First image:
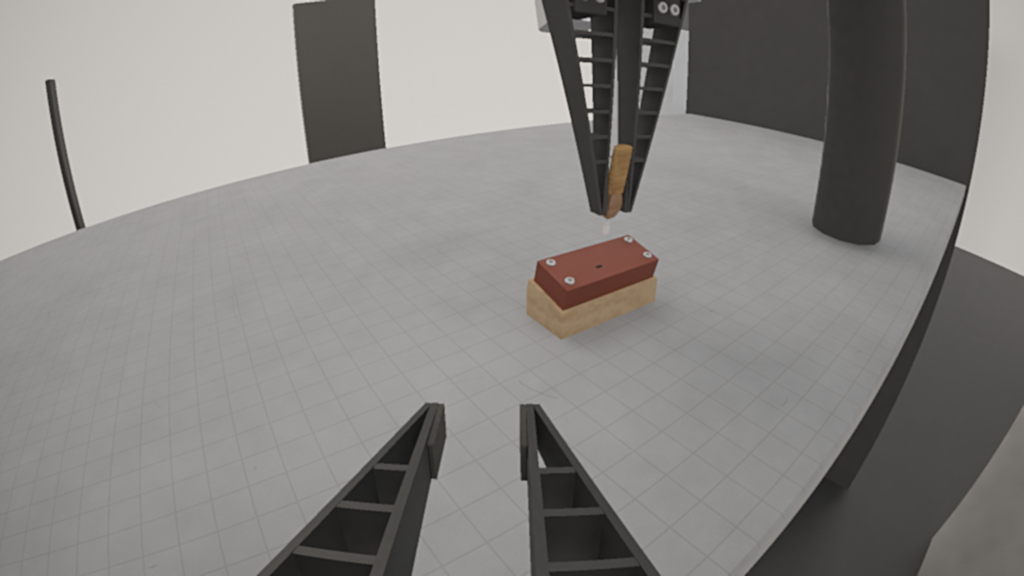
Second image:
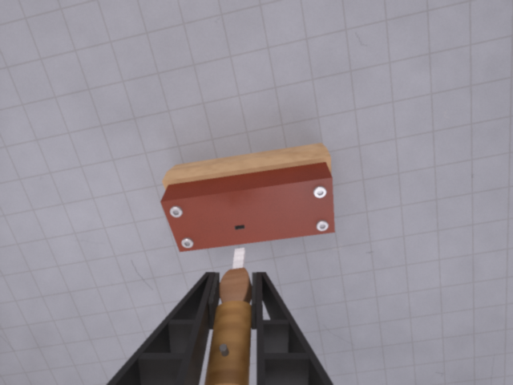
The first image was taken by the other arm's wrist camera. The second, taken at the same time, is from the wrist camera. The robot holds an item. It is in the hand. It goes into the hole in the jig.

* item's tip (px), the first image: (604, 235)
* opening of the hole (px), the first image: (599, 266)
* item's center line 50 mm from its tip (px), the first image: (622, 152)
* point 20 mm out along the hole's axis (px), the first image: (606, 237)
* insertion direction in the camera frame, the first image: [-0.11, 0.77, 0.63]
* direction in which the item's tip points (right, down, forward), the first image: [-0.08, 0.77, 0.63]
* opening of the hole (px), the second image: (239, 227)
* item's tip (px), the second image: (240, 249)
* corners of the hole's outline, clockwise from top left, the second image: (234, 226), (244, 224), (244, 228), (235, 229)
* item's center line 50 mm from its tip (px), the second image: (226, 380)
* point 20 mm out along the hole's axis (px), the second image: (237, 259)
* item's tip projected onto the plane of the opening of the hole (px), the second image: (241, 220)
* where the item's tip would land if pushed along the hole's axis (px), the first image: (597, 262)
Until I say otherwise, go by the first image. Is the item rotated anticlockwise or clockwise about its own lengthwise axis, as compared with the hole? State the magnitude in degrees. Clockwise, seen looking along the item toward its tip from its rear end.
Can't tell exactly from this view: somewhere between 5.0° clockwise and 27.0° anticlockwise. A closer look or another angle would help.
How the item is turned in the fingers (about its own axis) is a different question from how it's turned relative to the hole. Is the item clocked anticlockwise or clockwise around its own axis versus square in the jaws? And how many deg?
Hard to tell from this view: probably between 7.0° clockwise and 25.0° anticlockwise. A closer look or another angle would help.
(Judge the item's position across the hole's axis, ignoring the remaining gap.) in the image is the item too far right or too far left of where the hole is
too far left
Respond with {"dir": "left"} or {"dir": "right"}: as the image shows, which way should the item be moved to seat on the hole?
{"dir": "right"}
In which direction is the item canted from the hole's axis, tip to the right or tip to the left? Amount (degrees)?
right, 1.7°
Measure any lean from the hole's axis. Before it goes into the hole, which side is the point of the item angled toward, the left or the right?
It's angled toward the right.
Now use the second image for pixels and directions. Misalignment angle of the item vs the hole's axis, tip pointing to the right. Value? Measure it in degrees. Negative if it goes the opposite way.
1.5
